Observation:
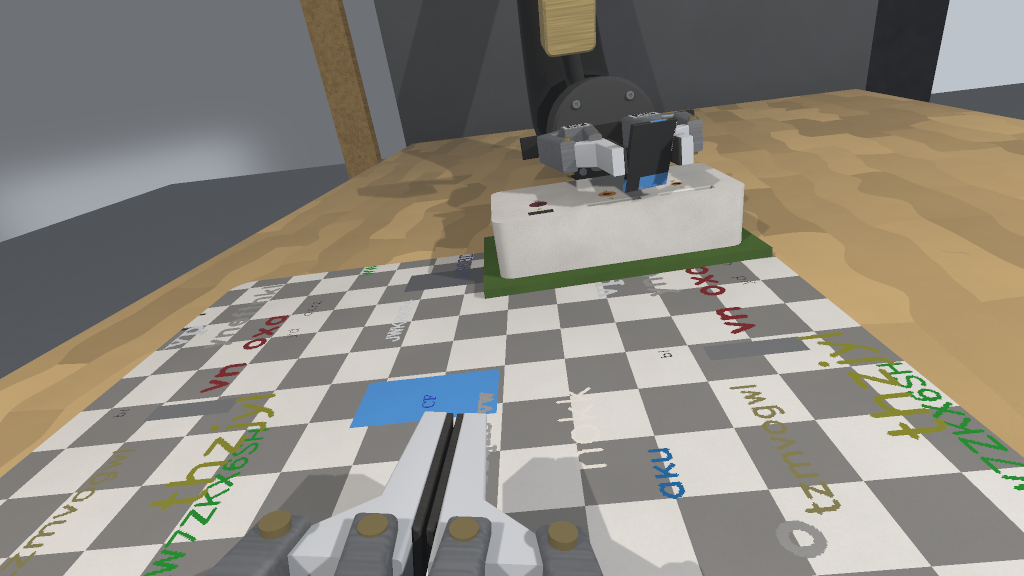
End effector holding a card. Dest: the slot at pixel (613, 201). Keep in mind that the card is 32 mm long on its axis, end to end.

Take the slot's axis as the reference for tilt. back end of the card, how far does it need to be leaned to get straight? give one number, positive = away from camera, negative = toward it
+9°
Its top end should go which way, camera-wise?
Away from the camera.
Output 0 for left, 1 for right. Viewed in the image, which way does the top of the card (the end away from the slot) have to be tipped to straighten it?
0
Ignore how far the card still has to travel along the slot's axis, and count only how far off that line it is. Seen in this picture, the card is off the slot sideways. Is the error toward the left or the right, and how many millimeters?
Toward the right, 15 mm
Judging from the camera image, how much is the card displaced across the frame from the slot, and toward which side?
15 mm toward the right
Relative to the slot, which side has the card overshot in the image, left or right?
Right
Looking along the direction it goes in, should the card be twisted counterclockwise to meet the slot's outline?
No.
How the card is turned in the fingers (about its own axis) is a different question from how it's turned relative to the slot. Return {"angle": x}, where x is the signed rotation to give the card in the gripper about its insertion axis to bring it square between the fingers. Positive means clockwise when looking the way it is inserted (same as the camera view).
{"angle": 19}
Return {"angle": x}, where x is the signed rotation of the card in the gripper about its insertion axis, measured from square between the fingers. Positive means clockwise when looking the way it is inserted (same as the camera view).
{"angle": -19}
